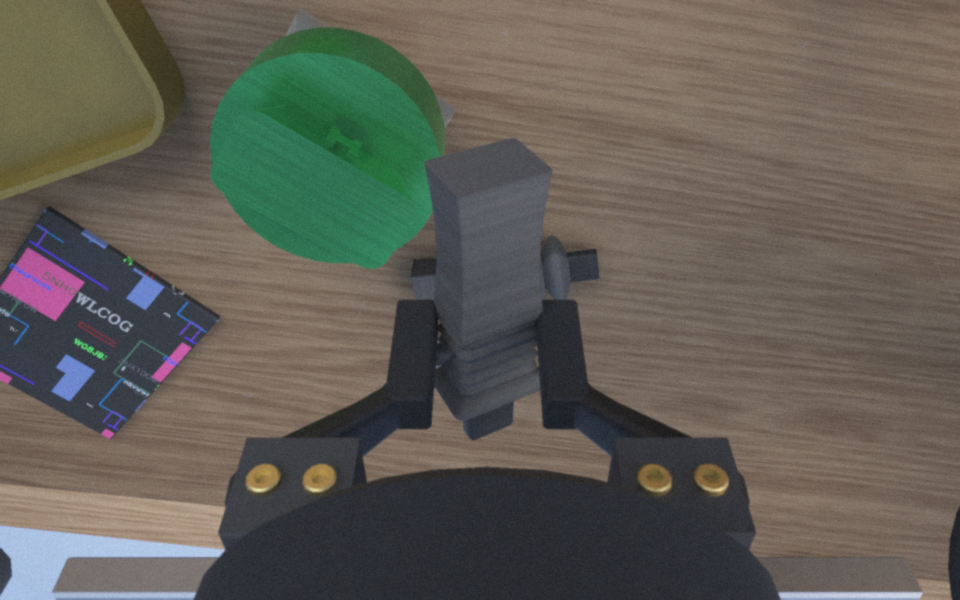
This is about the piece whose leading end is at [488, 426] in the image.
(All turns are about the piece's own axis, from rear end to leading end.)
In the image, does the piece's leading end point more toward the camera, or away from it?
away

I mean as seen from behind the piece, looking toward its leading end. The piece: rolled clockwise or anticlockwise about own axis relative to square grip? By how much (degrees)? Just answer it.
anticlockwise, 28°

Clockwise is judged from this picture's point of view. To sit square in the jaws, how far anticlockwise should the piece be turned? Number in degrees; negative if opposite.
-28

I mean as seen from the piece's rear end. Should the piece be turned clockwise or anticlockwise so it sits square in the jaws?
clockwise
